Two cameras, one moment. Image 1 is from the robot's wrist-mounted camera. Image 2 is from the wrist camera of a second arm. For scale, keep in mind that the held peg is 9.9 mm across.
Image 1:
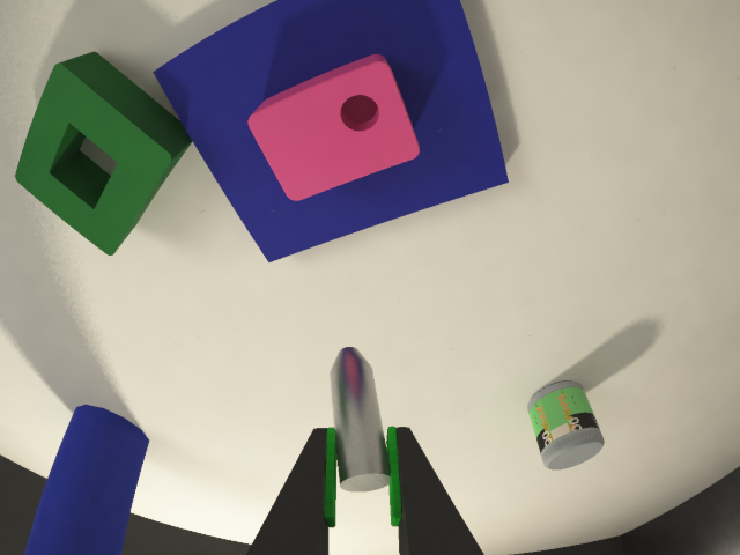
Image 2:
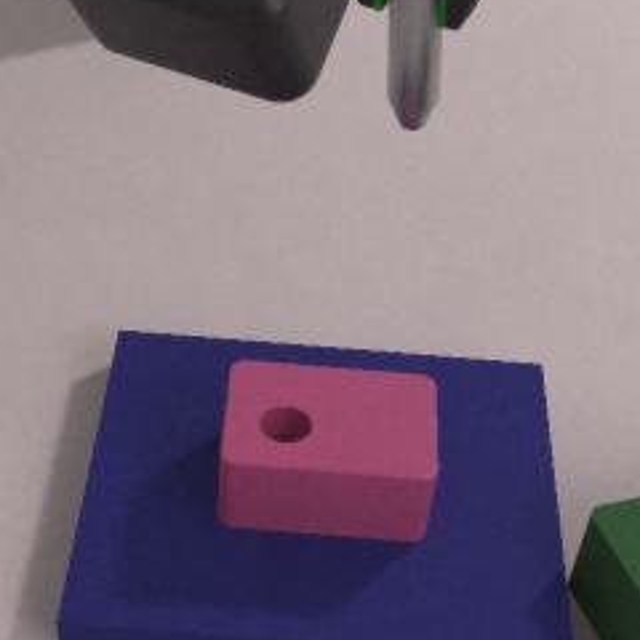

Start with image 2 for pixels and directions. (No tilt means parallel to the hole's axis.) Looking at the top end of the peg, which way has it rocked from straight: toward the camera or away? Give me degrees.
Away from the camera, 2°
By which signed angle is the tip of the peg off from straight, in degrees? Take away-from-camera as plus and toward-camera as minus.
-2°
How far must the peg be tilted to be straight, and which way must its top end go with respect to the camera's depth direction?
2 degrees, top end toward the camera
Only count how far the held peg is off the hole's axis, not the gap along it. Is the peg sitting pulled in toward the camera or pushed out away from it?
Pushed out away from the camera, 41.1 mm.
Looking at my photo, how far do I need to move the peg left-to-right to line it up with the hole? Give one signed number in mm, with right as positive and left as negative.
-17.1 mm
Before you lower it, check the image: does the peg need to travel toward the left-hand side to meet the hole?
Yes
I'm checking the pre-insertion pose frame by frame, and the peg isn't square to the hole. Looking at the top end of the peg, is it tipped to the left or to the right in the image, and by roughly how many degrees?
To the left, about 6°
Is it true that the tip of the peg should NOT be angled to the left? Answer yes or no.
no
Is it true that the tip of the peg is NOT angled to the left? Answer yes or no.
yes
